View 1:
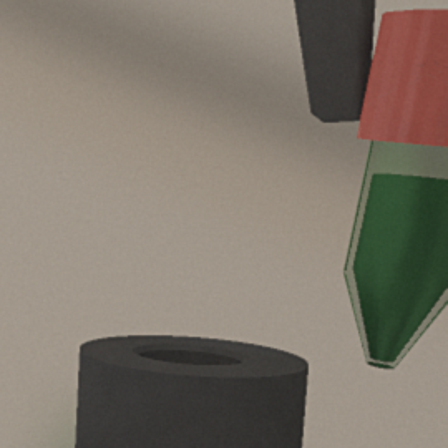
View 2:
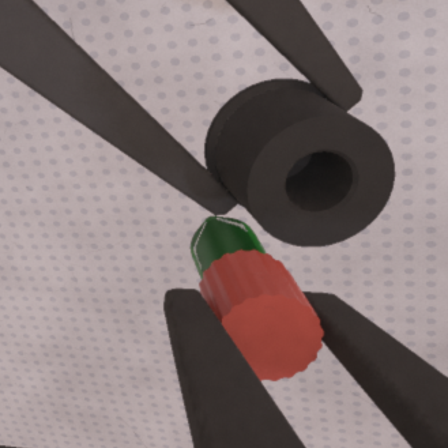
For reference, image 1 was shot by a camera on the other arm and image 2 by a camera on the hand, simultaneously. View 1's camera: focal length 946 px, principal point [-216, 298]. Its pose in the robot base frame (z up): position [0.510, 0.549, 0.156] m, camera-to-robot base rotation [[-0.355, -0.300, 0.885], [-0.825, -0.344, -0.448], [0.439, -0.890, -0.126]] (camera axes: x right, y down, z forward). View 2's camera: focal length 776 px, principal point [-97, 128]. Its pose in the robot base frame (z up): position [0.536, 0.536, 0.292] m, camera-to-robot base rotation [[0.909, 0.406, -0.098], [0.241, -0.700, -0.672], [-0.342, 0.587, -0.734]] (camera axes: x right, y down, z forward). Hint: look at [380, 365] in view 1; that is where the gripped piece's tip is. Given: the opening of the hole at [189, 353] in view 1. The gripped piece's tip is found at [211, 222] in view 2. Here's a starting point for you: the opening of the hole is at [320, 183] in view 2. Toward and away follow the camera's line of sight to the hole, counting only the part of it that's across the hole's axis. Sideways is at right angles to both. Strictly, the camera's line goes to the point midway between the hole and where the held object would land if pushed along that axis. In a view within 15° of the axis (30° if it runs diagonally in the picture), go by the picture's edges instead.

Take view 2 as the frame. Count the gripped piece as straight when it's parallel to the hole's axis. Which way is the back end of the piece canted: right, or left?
It's canted left.

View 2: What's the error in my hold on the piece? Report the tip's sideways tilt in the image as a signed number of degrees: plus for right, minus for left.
4°

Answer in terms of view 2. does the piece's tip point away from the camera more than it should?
yes

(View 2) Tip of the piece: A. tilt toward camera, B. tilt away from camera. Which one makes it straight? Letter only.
A

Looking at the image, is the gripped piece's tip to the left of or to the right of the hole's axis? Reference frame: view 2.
Left

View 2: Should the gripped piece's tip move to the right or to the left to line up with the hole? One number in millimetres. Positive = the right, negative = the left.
+20.5
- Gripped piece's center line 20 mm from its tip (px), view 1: [416, 207]
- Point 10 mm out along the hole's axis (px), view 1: [193, 280]
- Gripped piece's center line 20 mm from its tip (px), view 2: [235, 269]
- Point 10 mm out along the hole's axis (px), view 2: [345, 203]
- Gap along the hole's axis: 0.3 mm
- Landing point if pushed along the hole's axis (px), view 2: [211, 222]
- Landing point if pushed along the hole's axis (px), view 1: [380, 368]

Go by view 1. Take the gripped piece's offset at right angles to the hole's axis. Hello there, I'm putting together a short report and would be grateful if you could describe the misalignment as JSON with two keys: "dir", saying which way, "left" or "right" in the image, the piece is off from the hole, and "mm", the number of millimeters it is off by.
{"dir": "right", "mm": 22.0}

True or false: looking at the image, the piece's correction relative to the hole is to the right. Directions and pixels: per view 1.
False
